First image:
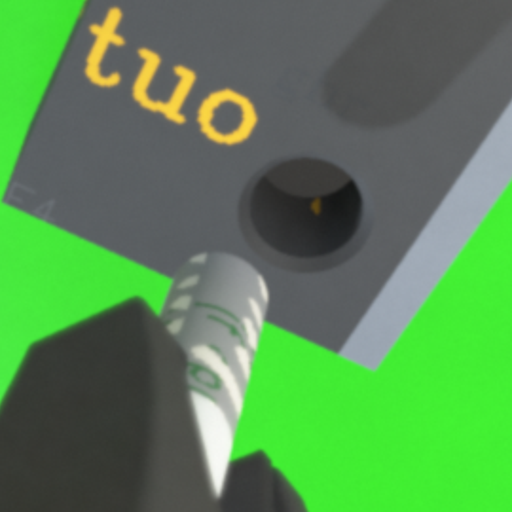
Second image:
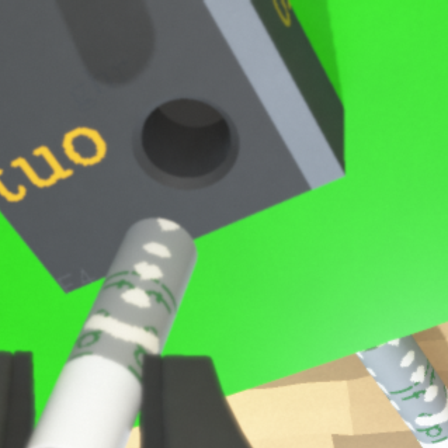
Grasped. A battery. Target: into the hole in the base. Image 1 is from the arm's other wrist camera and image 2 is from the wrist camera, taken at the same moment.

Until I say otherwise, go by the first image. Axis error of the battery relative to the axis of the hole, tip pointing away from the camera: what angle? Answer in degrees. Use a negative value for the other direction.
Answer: 7
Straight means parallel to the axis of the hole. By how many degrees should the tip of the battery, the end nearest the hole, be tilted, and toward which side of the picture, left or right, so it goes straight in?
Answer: 4° to the left
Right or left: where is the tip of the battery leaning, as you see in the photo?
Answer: right
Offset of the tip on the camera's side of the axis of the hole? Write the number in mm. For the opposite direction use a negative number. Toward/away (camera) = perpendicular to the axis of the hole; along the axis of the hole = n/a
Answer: -3.7
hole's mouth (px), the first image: x=305, y=214
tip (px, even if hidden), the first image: x=219, y=296
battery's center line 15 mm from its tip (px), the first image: x=197, y=363
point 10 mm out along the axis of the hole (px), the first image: x=303, y=262
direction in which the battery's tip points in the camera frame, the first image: [0.15, -0.54, 0.83]
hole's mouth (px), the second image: x=185, y=144
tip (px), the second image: x=160, y=248
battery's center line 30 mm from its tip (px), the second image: x=98, y=394
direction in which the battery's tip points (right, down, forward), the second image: [0.28, -0.69, 0.66]
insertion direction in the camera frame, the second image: [0.14, -0.72, 0.68]
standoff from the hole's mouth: 12.1 mm
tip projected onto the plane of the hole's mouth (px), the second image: x=169, y=198
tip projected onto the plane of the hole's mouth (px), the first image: x=226, y=237
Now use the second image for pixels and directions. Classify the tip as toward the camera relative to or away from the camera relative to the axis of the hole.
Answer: away
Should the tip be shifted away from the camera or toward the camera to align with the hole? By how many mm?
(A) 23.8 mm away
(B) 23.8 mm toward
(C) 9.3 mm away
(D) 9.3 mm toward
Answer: D
